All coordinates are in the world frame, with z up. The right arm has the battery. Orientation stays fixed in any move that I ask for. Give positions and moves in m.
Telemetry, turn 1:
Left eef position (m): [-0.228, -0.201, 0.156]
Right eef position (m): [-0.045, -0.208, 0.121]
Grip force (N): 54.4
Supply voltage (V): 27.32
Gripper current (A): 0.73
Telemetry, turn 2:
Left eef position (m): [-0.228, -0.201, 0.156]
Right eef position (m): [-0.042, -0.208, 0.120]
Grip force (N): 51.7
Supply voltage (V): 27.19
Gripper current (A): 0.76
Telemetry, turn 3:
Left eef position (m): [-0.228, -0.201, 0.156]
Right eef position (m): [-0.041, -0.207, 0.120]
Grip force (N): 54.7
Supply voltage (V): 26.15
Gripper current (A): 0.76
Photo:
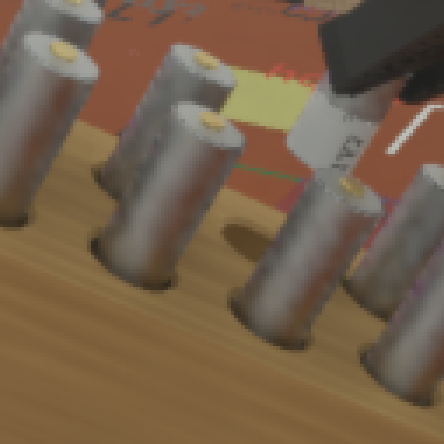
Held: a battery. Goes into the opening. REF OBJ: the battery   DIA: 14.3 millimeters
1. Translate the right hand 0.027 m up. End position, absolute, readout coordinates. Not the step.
[-0.041, -0.207, 0.147]
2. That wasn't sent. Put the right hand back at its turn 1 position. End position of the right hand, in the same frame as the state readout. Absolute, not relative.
[-0.045, -0.208, 0.121]
